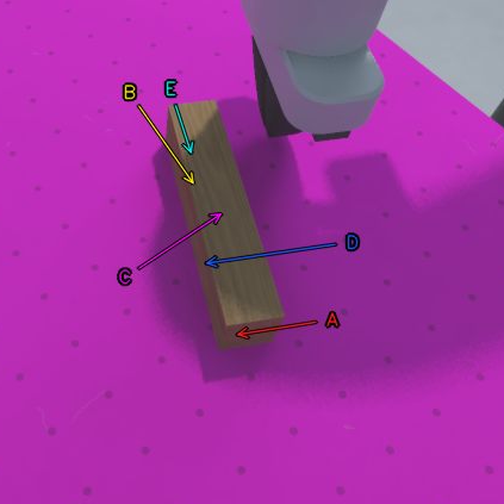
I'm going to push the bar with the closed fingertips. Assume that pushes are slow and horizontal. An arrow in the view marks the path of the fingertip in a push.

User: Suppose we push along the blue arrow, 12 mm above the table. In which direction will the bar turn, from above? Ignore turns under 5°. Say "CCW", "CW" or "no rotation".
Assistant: CW
